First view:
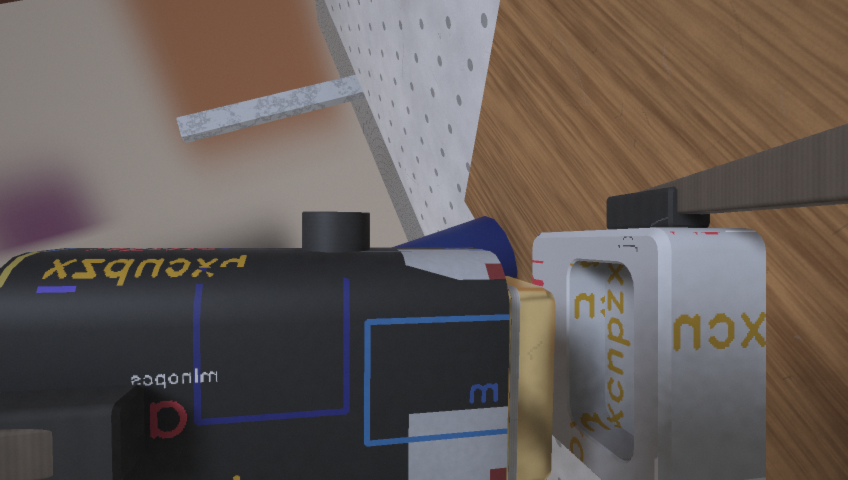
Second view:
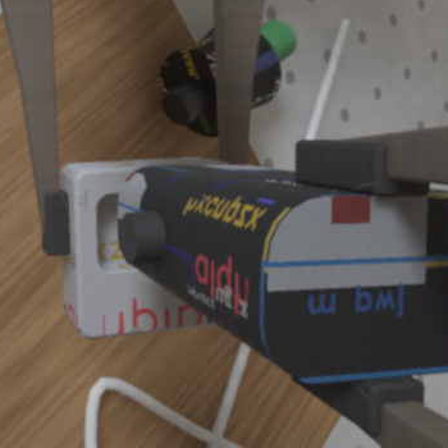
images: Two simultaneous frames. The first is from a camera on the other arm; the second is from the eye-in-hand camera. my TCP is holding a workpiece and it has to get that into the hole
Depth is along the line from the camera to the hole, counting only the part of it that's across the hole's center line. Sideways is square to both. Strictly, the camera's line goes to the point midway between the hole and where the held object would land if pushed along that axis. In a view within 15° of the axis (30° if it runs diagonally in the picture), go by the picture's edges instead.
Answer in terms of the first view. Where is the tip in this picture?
(529, 370)
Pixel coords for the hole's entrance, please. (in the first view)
(595, 352)
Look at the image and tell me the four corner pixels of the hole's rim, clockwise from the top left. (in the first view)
(567, 259), (632, 265), (632, 470), (567, 419)
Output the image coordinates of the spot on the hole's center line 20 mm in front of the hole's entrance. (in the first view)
(481, 357)
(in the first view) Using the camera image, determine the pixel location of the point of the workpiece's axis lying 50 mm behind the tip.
(151, 393)
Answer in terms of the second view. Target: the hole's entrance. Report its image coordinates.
(156, 230)
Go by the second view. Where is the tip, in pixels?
(183, 211)
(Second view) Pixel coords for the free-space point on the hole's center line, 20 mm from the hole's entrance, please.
(192, 248)
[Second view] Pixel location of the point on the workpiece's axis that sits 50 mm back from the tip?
(339, 265)
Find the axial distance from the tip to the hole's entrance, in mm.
15 mm
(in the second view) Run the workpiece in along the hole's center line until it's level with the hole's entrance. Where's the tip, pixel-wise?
(156, 201)
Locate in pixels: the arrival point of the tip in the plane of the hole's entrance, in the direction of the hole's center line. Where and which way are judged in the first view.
(621, 365)
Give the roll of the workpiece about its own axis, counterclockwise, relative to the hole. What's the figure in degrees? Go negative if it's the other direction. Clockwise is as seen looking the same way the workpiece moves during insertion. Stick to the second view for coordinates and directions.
-3
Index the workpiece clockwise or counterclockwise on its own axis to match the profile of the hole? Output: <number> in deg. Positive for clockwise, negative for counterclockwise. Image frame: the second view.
-3
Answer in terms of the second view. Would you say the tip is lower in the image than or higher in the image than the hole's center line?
higher
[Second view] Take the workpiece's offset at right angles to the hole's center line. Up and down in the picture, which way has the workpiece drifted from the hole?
Up
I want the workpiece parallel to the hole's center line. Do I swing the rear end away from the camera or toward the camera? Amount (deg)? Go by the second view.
0 degrees
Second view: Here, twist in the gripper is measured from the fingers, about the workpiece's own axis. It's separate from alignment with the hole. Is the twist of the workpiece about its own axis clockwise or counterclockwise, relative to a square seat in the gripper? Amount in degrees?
0 degrees
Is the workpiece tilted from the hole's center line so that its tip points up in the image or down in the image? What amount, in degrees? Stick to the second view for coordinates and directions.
down, 1 degree
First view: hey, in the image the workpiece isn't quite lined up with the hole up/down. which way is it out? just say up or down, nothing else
down
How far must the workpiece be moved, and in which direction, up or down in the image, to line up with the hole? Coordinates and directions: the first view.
2 mm up
